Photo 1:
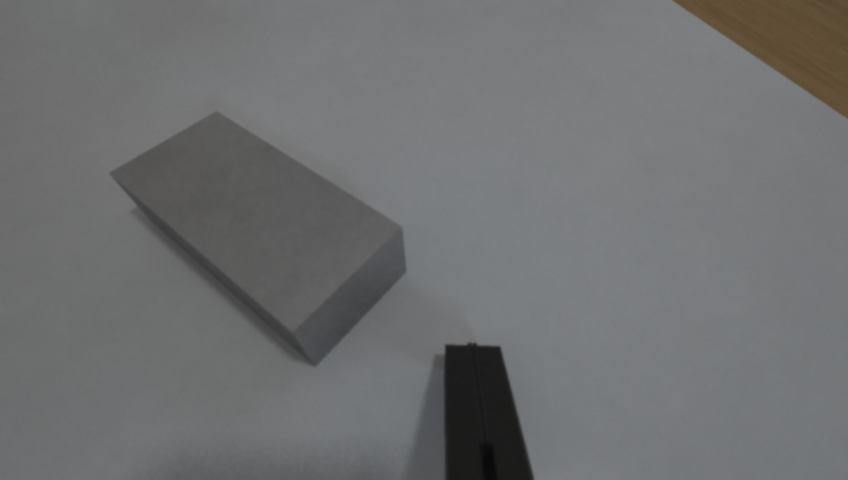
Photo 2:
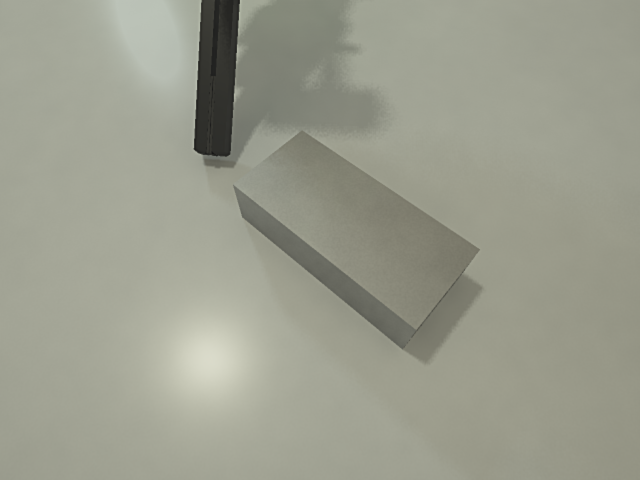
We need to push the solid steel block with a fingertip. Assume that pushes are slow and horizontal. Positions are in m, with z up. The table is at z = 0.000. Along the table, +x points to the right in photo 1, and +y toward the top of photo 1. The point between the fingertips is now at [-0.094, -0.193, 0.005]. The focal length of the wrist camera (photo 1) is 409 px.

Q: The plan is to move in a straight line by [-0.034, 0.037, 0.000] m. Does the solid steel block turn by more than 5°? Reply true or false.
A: true
